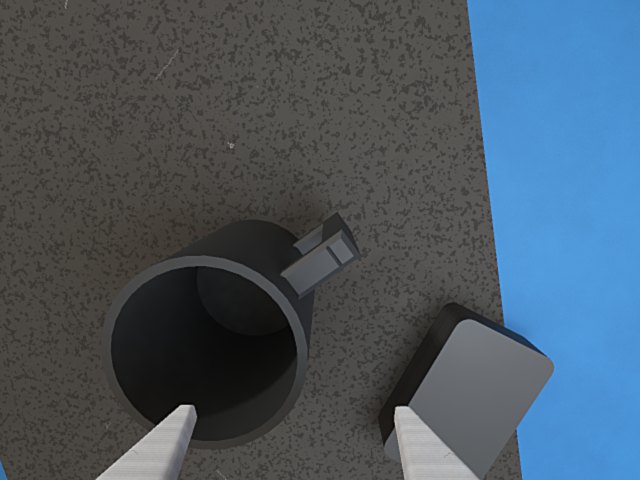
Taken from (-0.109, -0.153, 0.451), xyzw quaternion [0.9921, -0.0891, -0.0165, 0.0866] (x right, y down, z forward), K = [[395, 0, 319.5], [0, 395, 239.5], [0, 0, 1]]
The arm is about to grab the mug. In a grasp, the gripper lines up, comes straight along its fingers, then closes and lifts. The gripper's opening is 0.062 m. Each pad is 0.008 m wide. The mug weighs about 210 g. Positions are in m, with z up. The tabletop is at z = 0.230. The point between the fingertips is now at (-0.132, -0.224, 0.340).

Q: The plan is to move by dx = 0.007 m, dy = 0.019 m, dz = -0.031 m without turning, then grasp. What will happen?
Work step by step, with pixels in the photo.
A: Open fingertips: (229, 314) and (392, 315)
Their height above the table: 0.079 m
Way in: clear.
The fingers overlap it by 0.019 m from their tips.
Width at the pads: 0.005 m
Once gripped, the pads press on it head-on.
Weight: about 210 g
Center of mass: (248, 297)
The pads can hold that.
Answer: It's held firmly, and lifts cleanly.

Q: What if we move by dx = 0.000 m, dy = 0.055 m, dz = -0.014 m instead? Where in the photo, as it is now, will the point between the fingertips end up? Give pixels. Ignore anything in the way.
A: (265, 232)

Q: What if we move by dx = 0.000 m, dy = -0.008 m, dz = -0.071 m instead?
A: (309, 338)

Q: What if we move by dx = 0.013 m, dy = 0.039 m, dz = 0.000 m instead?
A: (313, 285)

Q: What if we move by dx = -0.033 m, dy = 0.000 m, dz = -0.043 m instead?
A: (226, 362)

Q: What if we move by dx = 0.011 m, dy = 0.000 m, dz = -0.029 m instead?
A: (329, 362)

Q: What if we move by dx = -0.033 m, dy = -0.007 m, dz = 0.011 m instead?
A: (185, 473)

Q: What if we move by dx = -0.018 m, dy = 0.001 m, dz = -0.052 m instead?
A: (263, 347)
